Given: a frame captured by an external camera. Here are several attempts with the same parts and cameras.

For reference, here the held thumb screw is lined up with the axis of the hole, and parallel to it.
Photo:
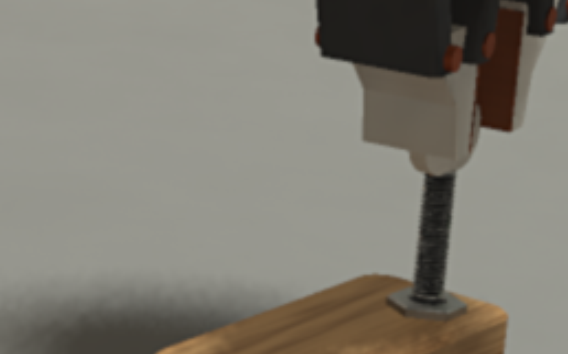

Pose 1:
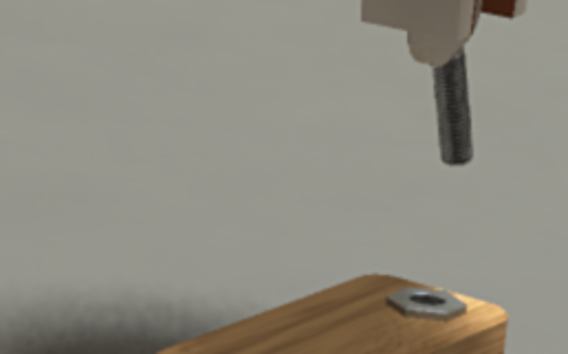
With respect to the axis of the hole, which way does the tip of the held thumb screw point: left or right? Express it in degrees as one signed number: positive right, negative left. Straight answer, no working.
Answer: +9
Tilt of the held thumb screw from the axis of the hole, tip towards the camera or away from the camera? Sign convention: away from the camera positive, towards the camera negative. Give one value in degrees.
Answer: +22

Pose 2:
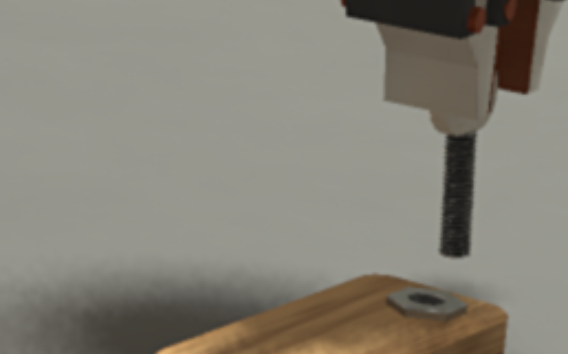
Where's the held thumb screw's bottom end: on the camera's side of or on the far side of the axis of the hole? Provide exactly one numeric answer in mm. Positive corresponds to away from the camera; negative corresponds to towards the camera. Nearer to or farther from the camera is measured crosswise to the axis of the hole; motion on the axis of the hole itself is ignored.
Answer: +10
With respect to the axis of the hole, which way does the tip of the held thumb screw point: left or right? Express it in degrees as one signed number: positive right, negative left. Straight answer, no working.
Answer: +3
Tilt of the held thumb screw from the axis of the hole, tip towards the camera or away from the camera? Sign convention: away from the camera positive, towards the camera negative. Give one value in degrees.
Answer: -1

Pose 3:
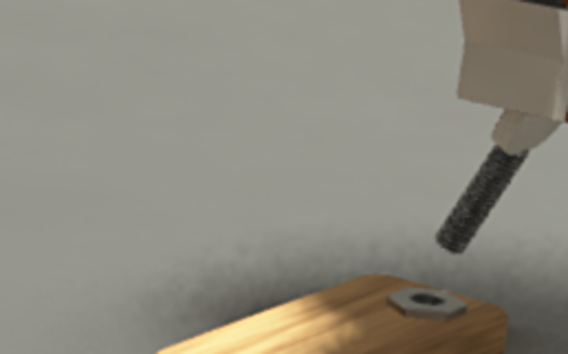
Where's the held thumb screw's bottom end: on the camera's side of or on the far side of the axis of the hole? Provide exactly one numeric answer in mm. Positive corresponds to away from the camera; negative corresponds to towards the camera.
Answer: -5
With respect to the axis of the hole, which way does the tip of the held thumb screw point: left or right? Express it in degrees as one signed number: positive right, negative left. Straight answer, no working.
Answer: -24
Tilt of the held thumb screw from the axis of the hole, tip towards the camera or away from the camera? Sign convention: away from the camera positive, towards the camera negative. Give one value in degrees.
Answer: +13

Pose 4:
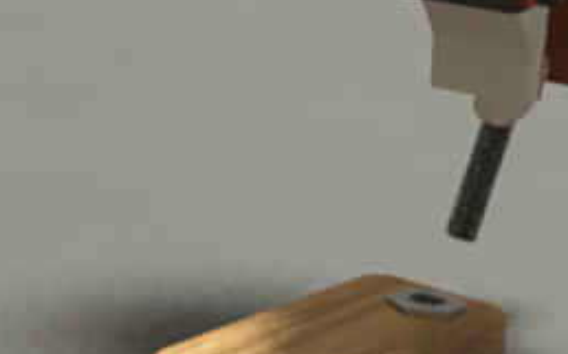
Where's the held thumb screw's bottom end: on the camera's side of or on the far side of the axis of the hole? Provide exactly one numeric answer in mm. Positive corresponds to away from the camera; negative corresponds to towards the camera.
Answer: +2
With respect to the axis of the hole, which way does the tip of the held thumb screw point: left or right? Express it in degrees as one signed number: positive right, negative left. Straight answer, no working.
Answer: -12
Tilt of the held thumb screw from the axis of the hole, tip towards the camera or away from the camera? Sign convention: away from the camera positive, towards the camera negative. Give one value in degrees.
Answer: +5

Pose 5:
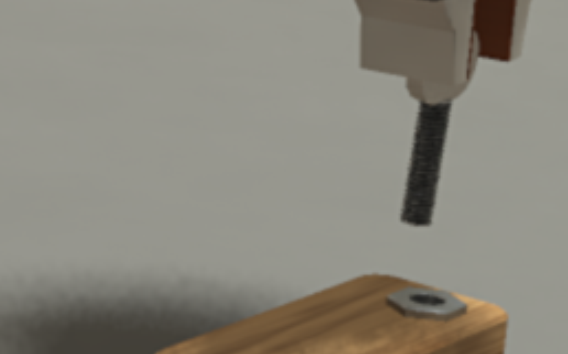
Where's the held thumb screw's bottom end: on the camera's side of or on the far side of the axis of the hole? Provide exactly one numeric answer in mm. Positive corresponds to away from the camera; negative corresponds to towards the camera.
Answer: +2
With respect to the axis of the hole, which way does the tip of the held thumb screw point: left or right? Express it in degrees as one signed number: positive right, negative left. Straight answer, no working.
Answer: -3
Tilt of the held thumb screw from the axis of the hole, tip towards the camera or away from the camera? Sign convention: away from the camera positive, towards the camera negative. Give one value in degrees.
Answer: +2
